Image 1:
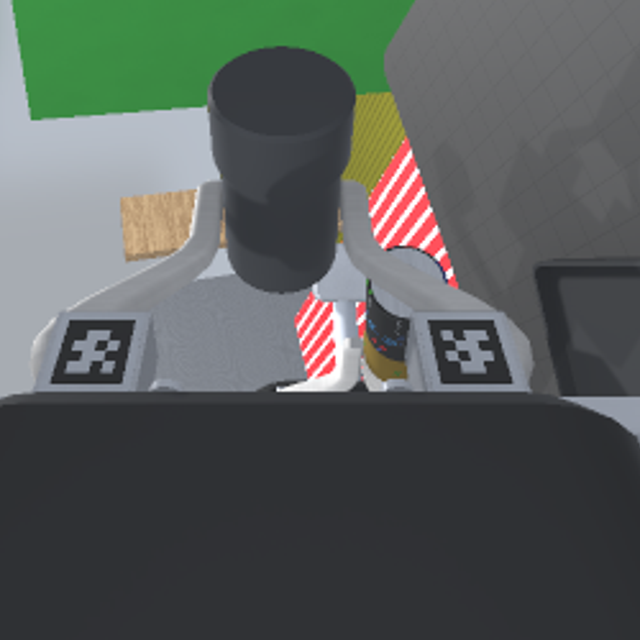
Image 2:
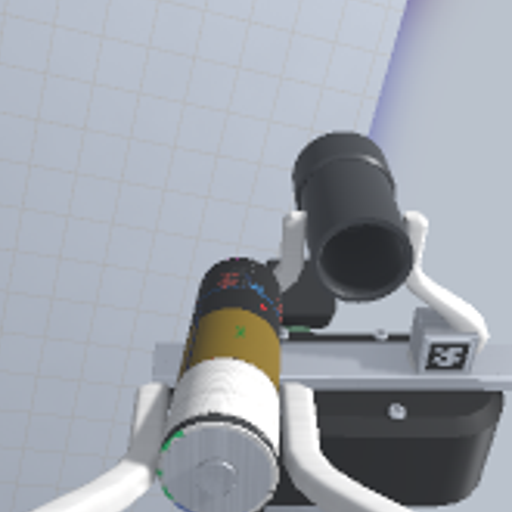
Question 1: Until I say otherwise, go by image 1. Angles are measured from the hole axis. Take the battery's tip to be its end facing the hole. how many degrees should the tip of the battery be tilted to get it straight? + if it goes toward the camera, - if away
-10°
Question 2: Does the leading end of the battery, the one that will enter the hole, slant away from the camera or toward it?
toward
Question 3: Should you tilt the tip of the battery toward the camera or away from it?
away
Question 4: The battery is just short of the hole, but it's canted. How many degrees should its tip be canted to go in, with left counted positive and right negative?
-3°
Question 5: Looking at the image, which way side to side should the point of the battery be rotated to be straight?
Right
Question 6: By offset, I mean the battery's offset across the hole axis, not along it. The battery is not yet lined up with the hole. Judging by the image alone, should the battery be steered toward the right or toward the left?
Toward the left
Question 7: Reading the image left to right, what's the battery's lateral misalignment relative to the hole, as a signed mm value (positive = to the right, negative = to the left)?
+32 mm
